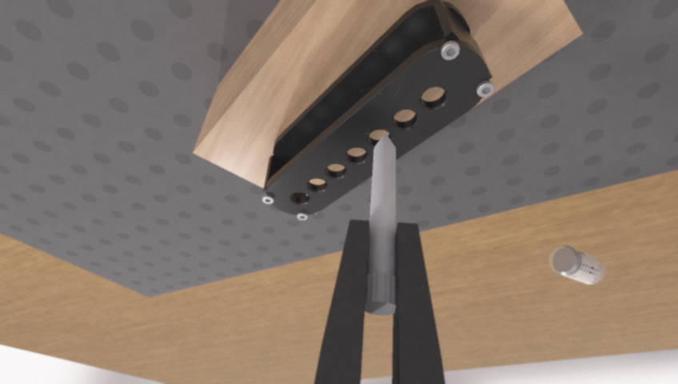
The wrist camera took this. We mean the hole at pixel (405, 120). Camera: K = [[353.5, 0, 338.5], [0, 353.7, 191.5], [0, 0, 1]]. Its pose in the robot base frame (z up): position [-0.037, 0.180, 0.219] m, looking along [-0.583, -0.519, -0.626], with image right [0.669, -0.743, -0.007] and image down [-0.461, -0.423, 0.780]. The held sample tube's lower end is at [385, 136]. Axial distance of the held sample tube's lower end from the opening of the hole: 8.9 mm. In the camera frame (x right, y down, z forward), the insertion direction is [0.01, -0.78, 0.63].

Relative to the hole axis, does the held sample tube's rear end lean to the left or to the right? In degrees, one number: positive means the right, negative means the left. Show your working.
Tip at [385, 136]
50 mm back along its center line: [381, 246]
If it were straight, that would be at [397, 246]
The difference has a component of 15.2 px to the left
At about 3.23 px/mm, that's 15.2 / 3.23 = 4.7 mm
Its rear end leans asin(4.7 / 50) = 5° that way, so its tip points to the right
Answer: -5
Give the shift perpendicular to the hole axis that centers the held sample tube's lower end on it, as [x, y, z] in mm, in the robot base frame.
[6.6, -5.9, 0.0]
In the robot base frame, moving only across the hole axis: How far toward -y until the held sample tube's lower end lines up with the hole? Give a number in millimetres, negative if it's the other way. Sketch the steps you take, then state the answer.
Move to the right ≈ 8.8 mm, along [0.82, -0.57, 0.00]
Move away from the viewer ≈ 1.0 mm, along [-0.57, -0.82, 0.00]
y: 8.8 × -0.57 + 1.0 × -0.82 = -5.8 mm
Answer: +5.8
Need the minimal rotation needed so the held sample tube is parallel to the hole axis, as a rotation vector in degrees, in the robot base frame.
[4, 4, 0]
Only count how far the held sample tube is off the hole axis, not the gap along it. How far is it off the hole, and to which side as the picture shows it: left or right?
8.8 mm to the left
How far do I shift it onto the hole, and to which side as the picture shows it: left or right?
8.8 mm to the right
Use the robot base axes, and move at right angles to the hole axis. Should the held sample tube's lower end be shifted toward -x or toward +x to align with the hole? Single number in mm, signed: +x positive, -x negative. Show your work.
Move to the right ≈ 8.8 mm, along [0.82, -0.57, 0.00]
Move away from the viewer ≈ 1.0 mm, along [-0.57, -0.82, 0.00]
x: 8.8 × 0.82 + 1.0 × -0.57 = 6.6 mm
Answer: +6.6
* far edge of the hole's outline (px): [406, 129]
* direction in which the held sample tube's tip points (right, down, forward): [0.10, -0.78, 0.62]
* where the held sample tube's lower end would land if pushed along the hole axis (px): [383, 122]
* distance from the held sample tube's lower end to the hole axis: 8.9 mm
